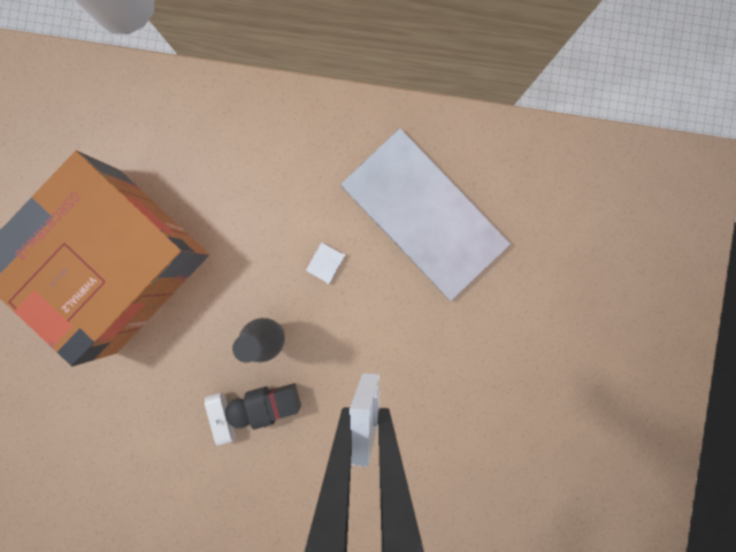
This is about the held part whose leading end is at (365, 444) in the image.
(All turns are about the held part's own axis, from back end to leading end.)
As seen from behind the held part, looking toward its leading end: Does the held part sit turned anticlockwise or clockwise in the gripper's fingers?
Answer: clockwise

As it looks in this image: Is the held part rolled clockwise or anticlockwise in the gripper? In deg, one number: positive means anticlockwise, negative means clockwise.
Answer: -8

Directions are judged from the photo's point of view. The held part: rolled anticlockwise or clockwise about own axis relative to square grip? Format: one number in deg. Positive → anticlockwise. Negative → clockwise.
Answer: -8

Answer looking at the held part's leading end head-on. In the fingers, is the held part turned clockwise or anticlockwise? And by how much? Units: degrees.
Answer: 8° anticlockwise
